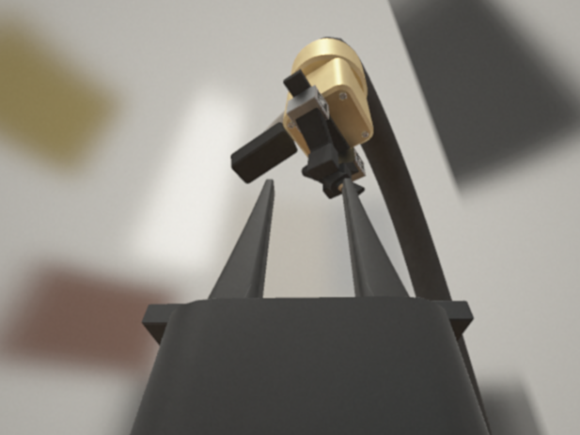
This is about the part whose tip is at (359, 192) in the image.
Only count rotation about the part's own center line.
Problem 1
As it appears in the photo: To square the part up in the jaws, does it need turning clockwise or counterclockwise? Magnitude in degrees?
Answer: 13° counterclockwise
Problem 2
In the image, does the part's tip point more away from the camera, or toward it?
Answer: toward
